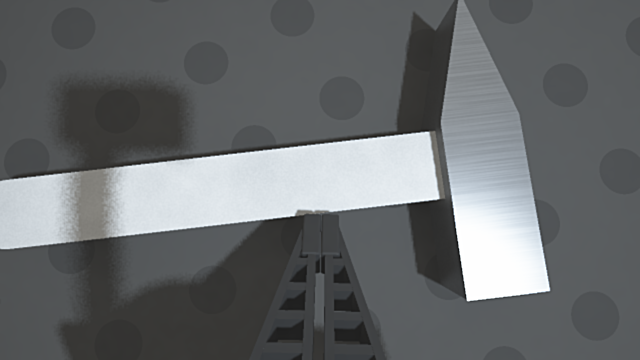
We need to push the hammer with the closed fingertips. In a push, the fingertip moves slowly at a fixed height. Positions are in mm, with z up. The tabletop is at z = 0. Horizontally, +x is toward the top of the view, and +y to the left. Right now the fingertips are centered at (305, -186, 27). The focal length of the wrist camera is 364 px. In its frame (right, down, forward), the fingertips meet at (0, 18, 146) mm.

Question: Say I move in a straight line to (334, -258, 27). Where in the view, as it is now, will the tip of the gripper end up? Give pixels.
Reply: (496, 152)

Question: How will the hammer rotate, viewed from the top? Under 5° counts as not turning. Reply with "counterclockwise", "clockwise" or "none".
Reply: none
